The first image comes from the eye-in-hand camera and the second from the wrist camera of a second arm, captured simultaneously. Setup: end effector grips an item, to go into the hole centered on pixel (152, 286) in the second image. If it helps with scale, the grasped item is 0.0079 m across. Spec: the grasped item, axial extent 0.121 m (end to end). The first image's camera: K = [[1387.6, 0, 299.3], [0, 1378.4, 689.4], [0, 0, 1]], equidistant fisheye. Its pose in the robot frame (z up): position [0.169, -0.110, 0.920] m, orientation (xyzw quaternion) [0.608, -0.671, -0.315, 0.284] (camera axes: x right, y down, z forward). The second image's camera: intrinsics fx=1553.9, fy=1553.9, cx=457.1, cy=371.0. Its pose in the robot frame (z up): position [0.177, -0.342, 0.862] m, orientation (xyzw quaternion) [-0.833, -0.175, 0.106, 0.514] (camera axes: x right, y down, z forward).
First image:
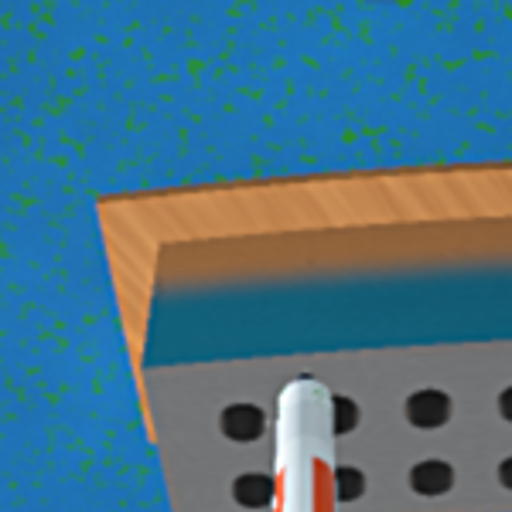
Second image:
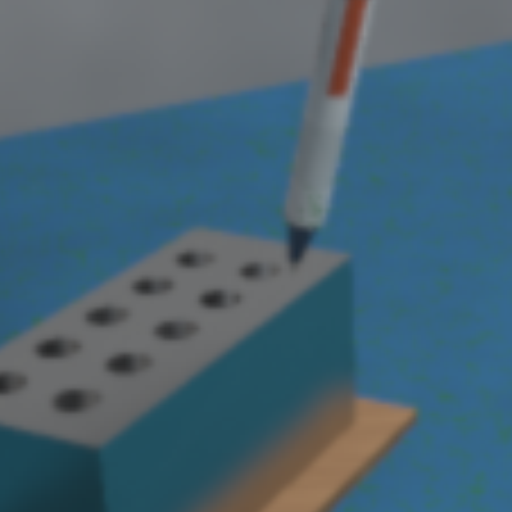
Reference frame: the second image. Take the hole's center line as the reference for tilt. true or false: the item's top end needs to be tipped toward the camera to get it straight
false
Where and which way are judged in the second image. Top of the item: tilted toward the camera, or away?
Toward
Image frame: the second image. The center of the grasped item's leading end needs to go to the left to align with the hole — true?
yes
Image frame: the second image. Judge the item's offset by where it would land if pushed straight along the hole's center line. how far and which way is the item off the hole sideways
27.6 mm right
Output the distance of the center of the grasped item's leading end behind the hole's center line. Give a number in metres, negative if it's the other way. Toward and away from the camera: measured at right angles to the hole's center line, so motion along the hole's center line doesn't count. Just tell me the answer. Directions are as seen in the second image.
-0.0135
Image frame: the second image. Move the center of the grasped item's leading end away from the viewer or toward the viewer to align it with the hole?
away
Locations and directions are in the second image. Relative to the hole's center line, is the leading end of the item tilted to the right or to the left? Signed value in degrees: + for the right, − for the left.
-12.2
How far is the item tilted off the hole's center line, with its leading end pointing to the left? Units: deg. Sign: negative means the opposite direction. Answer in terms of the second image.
+12.2
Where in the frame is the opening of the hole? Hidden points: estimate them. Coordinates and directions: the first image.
(343, 484)
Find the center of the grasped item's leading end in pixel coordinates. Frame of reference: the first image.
(306, 372)
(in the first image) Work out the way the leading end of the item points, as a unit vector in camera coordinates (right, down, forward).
[0.00, -0.57, 0.82]
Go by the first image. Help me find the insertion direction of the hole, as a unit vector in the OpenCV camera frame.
[0.00, -0.77, 0.64]
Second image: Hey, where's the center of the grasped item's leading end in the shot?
(291, 273)
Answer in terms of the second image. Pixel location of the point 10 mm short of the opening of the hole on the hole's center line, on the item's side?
(148, 240)
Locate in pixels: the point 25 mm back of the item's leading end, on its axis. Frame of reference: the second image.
(315, 162)
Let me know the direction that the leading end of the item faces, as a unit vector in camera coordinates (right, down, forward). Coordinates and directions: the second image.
[-0.24, 0.80, 0.55]
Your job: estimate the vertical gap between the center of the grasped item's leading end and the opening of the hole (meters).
0.0065 m
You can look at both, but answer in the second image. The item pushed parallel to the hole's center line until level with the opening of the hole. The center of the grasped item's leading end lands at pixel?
(293, 304)
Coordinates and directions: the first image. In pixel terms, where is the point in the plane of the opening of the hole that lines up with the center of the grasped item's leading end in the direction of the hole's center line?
(305, 348)
